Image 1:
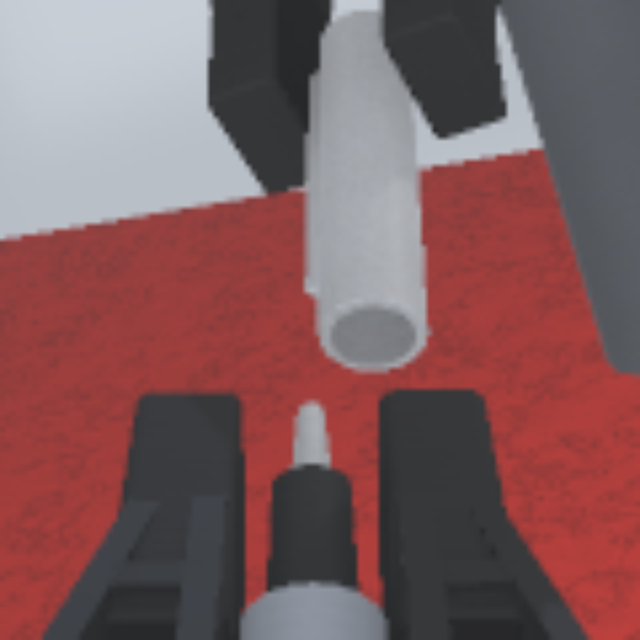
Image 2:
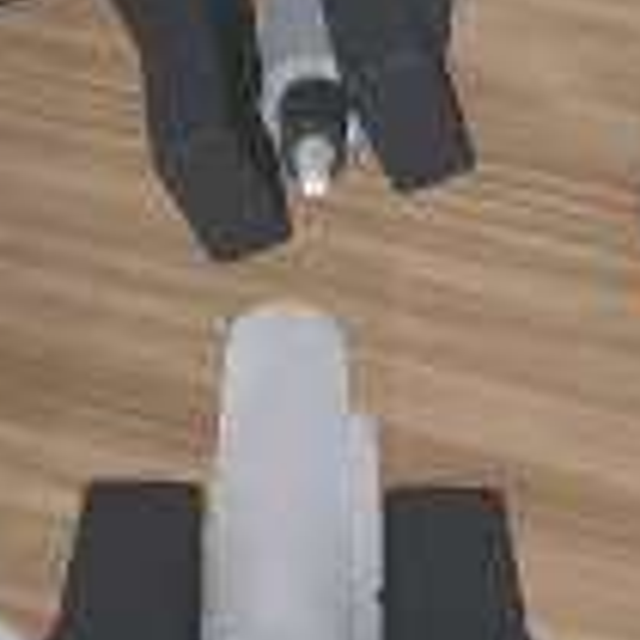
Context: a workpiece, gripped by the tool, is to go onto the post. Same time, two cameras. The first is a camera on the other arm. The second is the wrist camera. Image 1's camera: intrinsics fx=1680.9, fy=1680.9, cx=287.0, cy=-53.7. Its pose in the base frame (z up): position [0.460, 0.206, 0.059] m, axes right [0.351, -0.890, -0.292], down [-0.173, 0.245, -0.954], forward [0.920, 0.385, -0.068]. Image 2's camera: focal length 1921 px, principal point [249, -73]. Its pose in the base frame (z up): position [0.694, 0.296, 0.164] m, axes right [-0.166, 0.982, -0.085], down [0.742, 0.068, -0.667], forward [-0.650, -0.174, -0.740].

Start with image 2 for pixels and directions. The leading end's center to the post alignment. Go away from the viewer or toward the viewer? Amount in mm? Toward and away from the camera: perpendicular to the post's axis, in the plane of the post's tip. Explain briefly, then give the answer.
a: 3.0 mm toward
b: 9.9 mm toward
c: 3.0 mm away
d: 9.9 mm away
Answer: Image 2: leading end at [286, 352], post at [314, 185]
Image 1: leading end at [373, 337], post at [310, 411]
Let g be the gap along the axis, d the offset away from image 2's camera, and s the offset to the right in image 2
s ≈ -2.5 mm
In image 2 it looks 15.0 mm out along the axis: 0.41 g + 0.91 d + 0.01 s = 15.0
In image 1 it looks 7.0 mm out along the axis: 0.8 g - 0.55 d - 0.25 s = 7.0
Solving: g = 14.8 mm, d = 9.9 mm
=> b
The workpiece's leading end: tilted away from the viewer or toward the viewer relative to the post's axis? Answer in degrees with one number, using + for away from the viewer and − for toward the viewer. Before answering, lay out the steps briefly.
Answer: If it were straight, the workpiece would be seen about 29° from end-on
It's seen about 30° from end-on
Its rear end leans 30 - 29 = 1° away from the viewer, so its leading end points toward the viewer
=> -1
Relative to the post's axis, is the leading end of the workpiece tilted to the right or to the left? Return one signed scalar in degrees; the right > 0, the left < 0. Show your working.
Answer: Leading end at [286, 352]
30 mm back along its center line: [279, 556]
If it were straight, that would be at [282, 548]
The difference has a component of 2.6 px to the left
At about 13.17 px/mm, that's 2.6 / 13.17 = 0.2 mm
Its rear end leans asin(0.2 / 30) = 0° that way
=> 0
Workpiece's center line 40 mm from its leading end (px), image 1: [365, 72]
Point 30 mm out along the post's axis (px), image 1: [308, 169]
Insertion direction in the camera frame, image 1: [0.00, 0.61, -0.80]
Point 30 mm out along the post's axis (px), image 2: [315, 336]
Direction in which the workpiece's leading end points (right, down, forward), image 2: [0.04, -0.31, 0.95]
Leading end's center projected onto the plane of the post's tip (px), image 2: [288, 277]
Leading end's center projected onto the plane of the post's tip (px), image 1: [379, 465]
